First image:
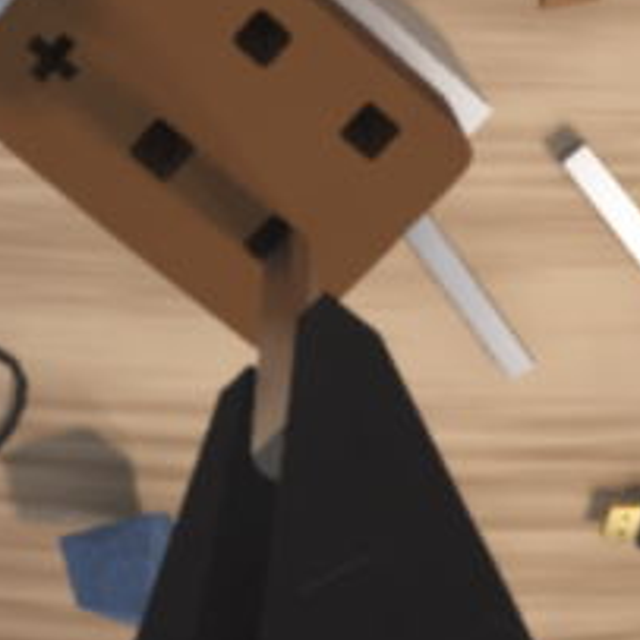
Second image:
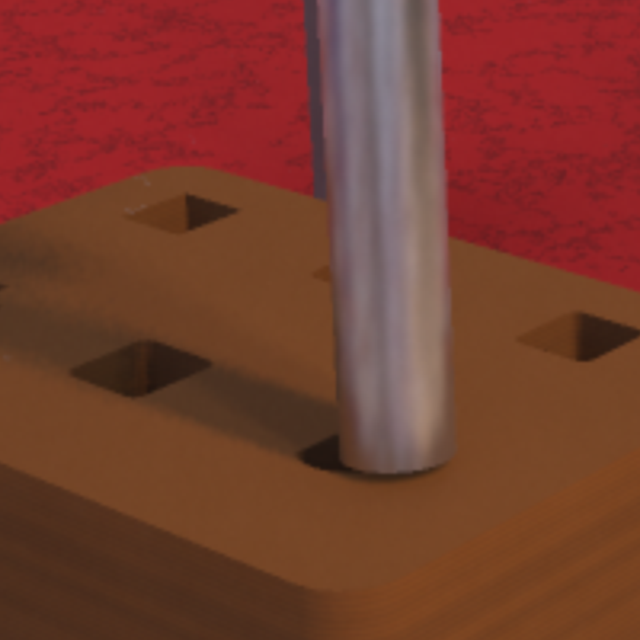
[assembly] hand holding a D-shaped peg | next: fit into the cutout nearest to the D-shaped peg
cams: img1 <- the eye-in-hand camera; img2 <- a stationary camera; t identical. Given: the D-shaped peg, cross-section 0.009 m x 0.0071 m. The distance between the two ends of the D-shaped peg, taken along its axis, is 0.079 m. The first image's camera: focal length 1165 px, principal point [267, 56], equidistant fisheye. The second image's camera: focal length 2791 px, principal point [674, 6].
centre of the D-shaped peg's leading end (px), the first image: [288, 254]
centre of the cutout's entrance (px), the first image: [268, 238]
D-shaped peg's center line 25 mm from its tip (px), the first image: [288, 299]
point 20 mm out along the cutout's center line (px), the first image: [267, 284]
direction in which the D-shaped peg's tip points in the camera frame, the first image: [0.01, -0.12, 0.99]
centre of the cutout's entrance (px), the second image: [355, 445]
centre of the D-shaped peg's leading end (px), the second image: [397, 453]
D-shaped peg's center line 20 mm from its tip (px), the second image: [386, 198]
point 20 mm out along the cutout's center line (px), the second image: [341, 203]
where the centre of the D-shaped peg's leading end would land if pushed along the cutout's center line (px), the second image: [398, 460]
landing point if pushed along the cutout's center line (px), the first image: [288, 253]

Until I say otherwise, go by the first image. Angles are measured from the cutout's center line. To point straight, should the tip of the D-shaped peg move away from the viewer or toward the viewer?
toward

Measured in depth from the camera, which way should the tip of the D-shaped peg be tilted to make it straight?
Toward the camera

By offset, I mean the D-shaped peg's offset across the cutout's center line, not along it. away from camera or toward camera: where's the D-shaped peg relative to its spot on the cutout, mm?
away from camera, 2.9 mm

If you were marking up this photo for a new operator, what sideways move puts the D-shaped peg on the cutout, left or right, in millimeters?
Left, 3.5 mm

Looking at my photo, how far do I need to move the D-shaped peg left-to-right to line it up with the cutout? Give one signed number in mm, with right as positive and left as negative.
-3.5 mm

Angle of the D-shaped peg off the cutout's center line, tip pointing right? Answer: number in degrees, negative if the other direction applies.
0

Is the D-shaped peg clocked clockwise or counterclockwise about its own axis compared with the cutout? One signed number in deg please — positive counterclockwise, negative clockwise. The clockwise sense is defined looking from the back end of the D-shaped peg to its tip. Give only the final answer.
0

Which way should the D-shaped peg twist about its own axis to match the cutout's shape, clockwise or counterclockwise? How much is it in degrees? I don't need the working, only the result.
0°
